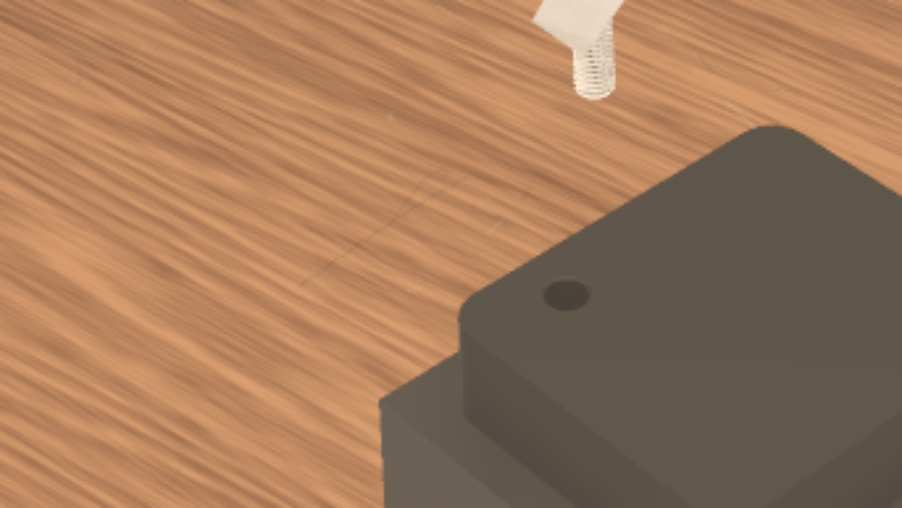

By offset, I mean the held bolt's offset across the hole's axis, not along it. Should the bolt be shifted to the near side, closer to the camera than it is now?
No
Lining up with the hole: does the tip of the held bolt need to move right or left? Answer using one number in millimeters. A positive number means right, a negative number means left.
-4
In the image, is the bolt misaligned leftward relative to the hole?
No
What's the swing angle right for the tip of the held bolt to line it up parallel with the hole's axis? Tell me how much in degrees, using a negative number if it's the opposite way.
-1.9
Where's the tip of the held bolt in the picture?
(594, 86)
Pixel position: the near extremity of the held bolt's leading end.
(595, 99)
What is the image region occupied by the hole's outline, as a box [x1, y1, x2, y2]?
[543, 278, 589, 308]
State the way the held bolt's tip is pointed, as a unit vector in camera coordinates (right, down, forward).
[0.07, 0.83, 0.55]
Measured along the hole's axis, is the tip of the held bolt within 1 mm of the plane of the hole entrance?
No
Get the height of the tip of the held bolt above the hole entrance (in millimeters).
40 mm
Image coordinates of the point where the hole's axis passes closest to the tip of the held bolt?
(564, 78)
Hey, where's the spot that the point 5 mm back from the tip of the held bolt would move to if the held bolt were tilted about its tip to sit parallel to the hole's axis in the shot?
(594, 58)
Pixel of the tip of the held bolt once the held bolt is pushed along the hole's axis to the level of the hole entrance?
(596, 302)
